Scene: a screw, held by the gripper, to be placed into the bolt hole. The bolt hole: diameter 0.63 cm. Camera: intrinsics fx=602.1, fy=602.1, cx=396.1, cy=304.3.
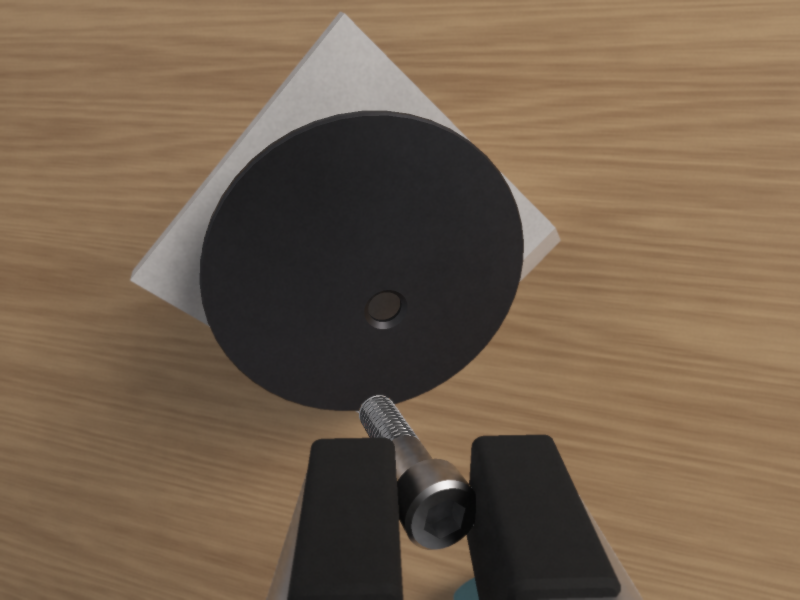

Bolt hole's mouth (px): (386,309)
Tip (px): (376,411)
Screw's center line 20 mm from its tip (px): (433,500)
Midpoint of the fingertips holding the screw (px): (431,488)
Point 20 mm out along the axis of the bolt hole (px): (415,372)
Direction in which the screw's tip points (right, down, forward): [-0.32, -0.29, 0.90]
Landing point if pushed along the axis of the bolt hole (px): (335,293)
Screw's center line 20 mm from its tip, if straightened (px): (418,534)

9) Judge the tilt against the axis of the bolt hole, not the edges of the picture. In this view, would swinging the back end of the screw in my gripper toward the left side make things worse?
No

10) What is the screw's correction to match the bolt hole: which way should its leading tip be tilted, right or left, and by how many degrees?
Right, 8 degrees

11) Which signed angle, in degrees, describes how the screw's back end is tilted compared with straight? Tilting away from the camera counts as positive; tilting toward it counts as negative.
-10°

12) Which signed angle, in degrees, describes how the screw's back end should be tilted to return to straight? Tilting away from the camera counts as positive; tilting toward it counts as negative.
+10°

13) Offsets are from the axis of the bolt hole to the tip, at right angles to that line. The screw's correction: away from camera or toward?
Away from the camera.

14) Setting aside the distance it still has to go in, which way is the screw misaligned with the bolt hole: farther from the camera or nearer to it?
Nearer
